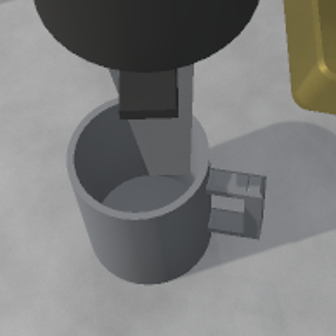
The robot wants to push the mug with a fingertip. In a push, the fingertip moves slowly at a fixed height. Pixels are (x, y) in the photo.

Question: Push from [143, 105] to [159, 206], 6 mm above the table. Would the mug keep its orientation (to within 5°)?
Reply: Yes
